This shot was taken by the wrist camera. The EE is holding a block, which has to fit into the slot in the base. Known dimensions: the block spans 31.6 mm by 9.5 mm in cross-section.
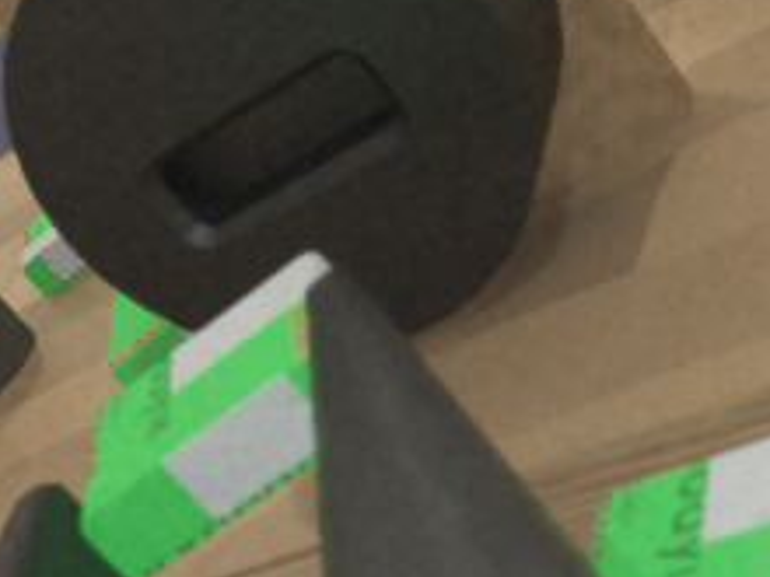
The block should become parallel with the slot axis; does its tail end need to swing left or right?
left

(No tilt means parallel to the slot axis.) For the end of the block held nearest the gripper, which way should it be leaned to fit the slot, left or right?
left

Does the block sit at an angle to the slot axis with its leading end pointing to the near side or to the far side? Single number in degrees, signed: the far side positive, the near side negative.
+19

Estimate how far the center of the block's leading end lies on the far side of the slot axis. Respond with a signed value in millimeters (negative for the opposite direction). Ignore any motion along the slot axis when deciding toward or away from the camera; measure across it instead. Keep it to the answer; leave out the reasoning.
+2.8

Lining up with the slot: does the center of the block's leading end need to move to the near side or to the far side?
near side
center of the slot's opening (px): [269, 154]
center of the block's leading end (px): [226, 362]
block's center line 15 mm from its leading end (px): [227, 425]
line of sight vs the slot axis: 35°
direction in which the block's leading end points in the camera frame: [0.00, -0.45, 0.89]
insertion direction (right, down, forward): [0.27, -0.64, 0.72]
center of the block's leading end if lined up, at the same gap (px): [191, 326]
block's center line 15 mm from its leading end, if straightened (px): [188, 452]
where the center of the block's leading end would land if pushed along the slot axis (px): [300, 188]
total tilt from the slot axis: 21°
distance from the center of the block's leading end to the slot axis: 5.9 mm
